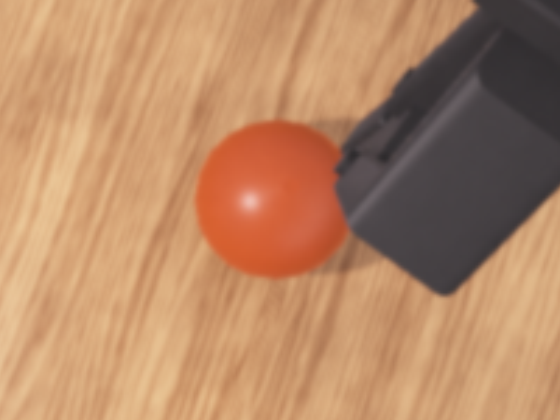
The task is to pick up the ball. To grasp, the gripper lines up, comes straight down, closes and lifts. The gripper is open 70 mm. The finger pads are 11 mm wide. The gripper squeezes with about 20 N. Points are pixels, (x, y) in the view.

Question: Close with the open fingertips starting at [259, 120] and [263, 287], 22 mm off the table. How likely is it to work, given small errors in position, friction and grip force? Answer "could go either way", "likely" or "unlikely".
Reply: likely
